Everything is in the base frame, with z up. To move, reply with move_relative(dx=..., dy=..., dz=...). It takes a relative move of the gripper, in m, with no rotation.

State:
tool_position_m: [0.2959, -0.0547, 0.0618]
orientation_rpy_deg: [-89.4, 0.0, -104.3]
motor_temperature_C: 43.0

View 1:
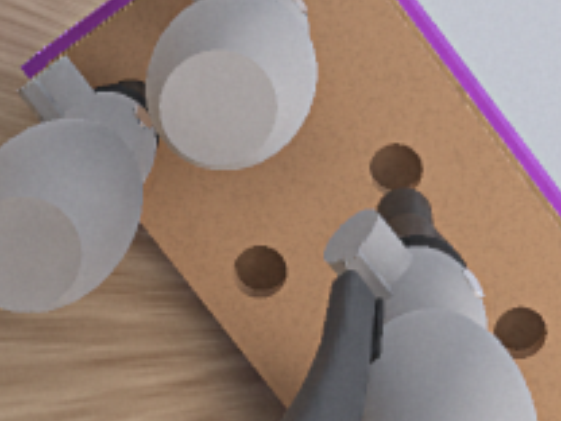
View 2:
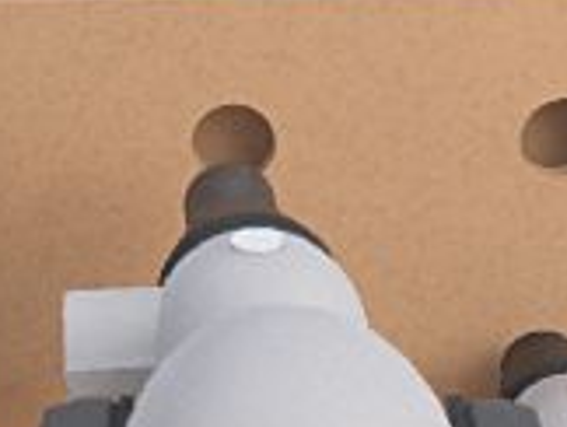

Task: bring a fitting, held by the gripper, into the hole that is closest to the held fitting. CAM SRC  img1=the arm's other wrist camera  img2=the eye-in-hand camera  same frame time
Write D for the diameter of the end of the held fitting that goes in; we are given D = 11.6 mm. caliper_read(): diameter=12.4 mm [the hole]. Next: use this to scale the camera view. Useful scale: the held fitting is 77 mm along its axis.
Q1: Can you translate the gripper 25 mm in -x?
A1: move_relative(dx=-0.0250, dy=0.0000, dz=0.0000)
